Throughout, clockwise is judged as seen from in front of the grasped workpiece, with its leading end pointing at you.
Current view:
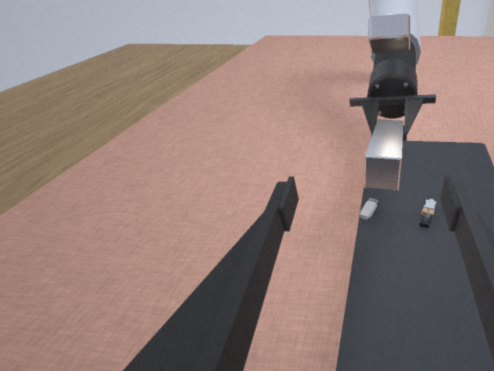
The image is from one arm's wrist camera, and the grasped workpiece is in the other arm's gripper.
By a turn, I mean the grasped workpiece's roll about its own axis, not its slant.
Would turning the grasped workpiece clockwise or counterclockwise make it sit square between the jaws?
counterclockwise
